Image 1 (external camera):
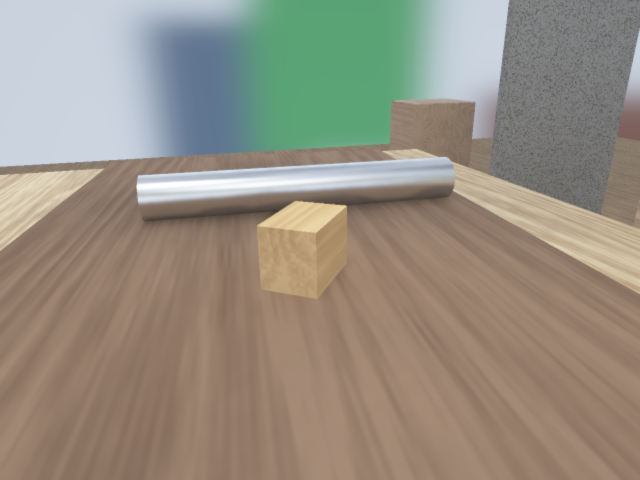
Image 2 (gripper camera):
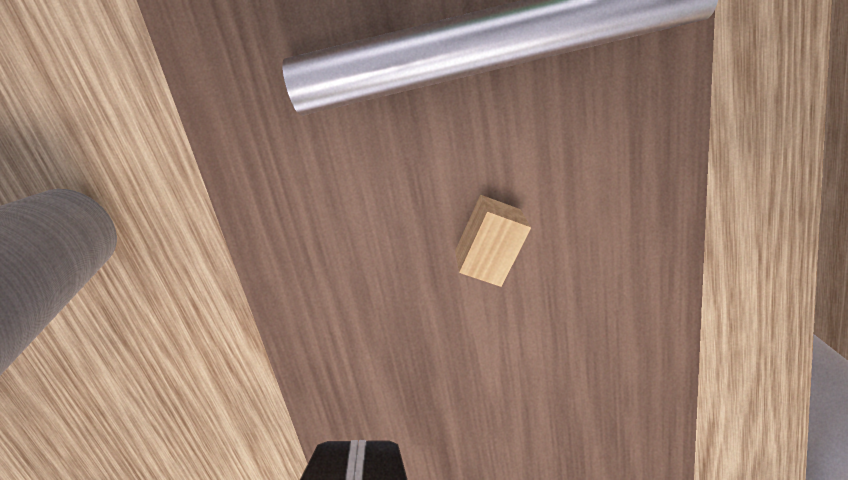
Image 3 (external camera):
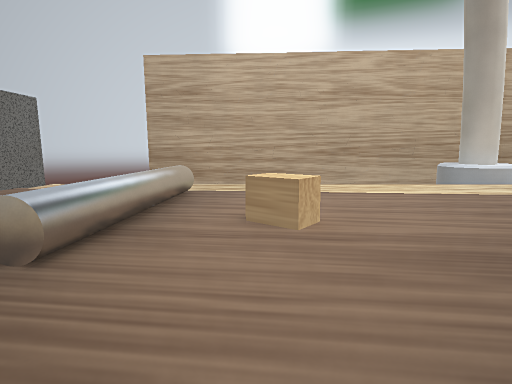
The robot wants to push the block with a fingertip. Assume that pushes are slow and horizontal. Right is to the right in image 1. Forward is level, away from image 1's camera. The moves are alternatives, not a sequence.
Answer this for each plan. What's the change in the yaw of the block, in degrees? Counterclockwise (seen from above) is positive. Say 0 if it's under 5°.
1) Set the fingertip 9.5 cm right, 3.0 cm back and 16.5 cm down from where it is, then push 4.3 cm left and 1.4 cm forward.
56
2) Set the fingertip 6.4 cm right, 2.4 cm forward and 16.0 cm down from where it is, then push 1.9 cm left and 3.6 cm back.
22
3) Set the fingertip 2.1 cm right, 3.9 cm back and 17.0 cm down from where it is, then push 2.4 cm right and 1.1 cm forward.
29
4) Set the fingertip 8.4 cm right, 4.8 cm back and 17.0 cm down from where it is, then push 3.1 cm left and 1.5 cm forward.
-45
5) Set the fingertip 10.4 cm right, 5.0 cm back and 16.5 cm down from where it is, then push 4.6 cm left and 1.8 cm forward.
-33
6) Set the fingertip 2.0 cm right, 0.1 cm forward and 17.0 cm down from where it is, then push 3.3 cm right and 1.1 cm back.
-37
